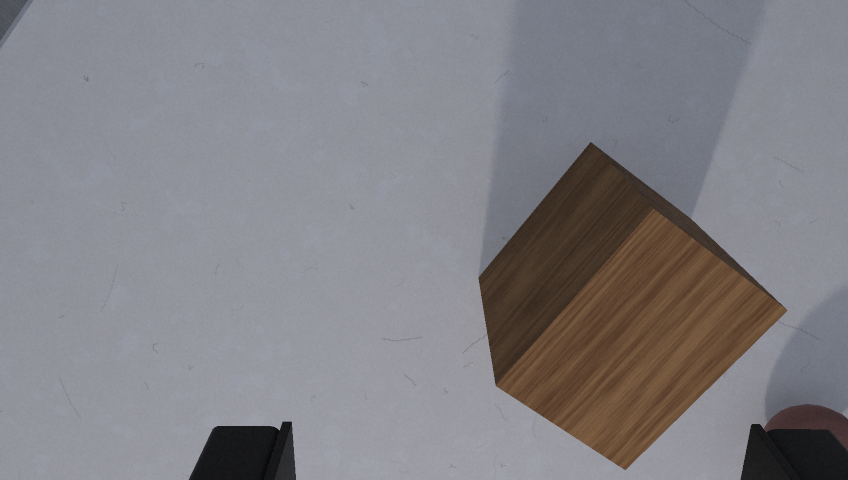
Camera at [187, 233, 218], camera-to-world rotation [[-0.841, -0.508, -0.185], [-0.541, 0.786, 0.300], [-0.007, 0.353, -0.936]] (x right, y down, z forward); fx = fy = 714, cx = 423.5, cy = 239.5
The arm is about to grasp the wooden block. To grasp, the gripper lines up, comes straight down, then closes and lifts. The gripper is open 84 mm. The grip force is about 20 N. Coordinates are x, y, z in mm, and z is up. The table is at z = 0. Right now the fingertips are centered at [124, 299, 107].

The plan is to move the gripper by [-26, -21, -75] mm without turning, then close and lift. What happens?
It's held firmly, and lifts cleanly.

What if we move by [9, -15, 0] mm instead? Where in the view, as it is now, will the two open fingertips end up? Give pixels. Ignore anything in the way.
[292, 391] and [758, 394]

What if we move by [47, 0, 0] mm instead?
[66, 355] and [539, 358]

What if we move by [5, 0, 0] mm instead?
[275, 462] and [721, 465]

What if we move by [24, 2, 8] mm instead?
[159, 449] and [645, 452]
